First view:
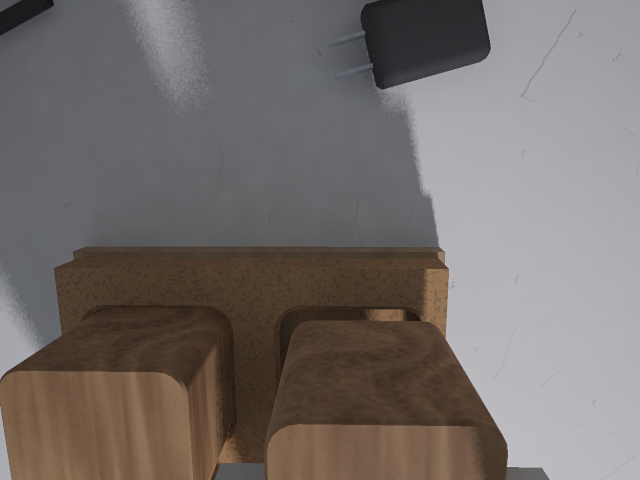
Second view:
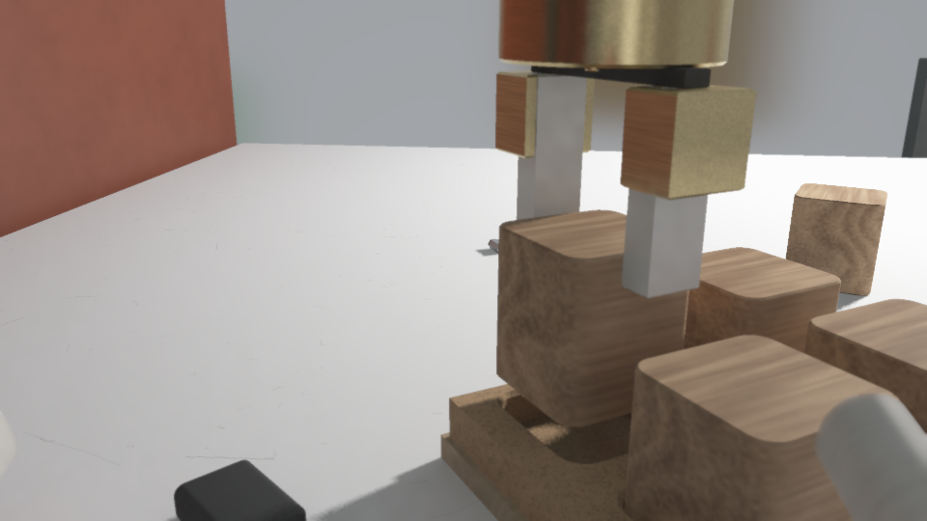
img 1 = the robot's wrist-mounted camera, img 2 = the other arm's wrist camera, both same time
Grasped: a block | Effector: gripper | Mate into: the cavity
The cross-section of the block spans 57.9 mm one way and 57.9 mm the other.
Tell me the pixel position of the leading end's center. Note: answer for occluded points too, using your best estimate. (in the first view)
[366, 390]

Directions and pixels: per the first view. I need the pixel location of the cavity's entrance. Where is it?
[351, 379]

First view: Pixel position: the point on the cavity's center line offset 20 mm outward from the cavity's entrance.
[353, 406]

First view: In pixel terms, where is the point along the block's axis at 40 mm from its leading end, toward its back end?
[374, 459]

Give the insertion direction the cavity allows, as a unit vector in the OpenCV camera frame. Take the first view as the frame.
[0.03, -0.19, 0.98]

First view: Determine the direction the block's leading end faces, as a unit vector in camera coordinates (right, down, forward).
[0.03, -0.19, 0.98]

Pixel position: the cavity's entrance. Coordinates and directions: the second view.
[592, 411]

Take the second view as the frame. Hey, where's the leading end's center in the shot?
[584, 384]

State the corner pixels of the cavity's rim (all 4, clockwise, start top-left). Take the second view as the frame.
[494, 397], [605, 369], [698, 427], [575, 465]

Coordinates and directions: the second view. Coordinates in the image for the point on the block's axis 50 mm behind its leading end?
[591, 268]

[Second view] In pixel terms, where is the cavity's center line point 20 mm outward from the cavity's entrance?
[595, 367]

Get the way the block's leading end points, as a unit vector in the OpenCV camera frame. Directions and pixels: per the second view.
[0.00, 0.95, 0.30]

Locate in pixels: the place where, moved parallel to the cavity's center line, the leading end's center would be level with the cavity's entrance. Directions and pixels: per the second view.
[583, 406]

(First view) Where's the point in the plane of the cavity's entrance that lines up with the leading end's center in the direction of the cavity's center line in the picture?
[364, 377]

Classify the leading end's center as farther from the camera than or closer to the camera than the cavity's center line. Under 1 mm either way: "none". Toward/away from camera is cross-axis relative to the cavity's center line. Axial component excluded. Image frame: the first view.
none

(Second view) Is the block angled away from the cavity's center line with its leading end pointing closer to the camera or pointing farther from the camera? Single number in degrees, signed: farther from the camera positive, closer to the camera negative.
0

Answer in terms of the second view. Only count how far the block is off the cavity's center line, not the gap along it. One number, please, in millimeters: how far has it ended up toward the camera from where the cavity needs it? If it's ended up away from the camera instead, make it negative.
-3.7 mm

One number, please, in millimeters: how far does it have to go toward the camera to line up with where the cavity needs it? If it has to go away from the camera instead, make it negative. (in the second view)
+3.7 mm
